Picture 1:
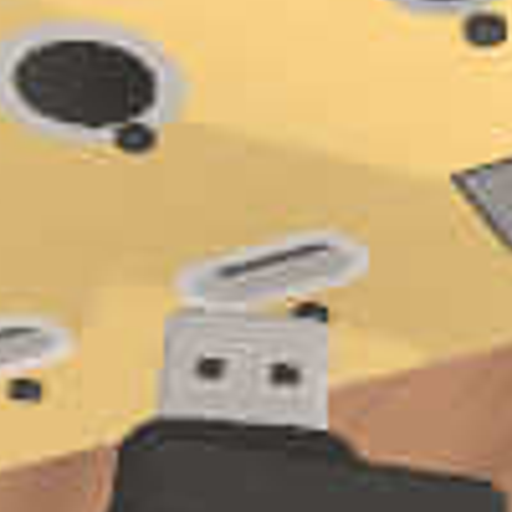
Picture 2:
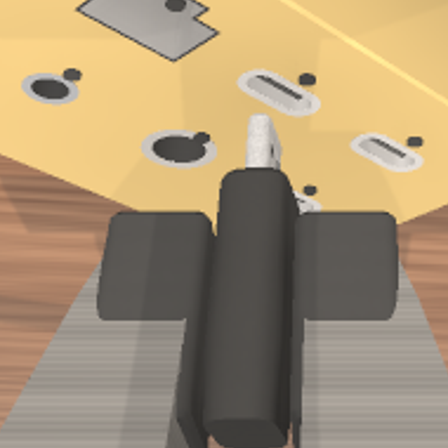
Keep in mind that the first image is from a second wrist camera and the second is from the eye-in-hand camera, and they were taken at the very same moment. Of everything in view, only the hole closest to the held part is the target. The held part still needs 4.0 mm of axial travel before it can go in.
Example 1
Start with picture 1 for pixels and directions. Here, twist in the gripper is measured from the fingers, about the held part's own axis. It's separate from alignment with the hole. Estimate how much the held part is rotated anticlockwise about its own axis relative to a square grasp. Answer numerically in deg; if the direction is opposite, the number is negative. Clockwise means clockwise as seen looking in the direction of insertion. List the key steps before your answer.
Across its tip, its midline runs from [167, 315] to [329, 330]
Square in the fingers, that would run from [169, 309] to [327, 336]
So it's rolled about 8° anticlockwise
Answer: 8
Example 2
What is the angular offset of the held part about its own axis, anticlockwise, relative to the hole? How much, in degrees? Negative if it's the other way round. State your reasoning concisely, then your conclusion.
Across its tip, its midline runs from [167, 315] to [329, 330]
Matched to the hole, that would run from [179, 341] to [321, 303]
So it's rolled about 36° clockwise
Answer: -36
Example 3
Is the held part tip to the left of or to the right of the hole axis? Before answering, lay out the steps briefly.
Tip at [249, 323], hole at [272, 272]
Gap along the axis ≈ 4.0 mm
Pushed straight in, it lands at [254, 254]
Its miss has a component of 19.2 px to the left
Scale that way ≈ 19.21 px/mm
Offset = 19.2 / 19.21 = 1.0 mm
Answer: left
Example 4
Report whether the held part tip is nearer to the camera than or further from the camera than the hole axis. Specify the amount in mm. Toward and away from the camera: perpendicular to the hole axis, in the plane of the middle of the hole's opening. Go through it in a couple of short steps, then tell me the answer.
Picture 1: tip at [249, 323], hole at [272, 272]
Picture 2: tip at [265, 131], hole at [279, 93]
Let g be the gap along the axis, d the offset away from picture 1's camera, and s the offset to the right in picture 1
s ≈ -1.0 mm
In picture 1 it looks 2.5 mm out along the axis: 0.85 g + 0.53 d = 2.5
In picture 2 it looks -1.3 mm across the axis (right is positive): 0.96 d - 0.28 s = -1.3
Solving: g = 4.0 mm, d = -1.6 mm
Answer: 1.6 mm nearer
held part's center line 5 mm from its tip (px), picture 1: [242, 416]
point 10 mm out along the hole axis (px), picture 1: [260, 453]
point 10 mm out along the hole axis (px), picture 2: [275, 177]
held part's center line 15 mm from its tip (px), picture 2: [256, 271]
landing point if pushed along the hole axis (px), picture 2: [267, 100]
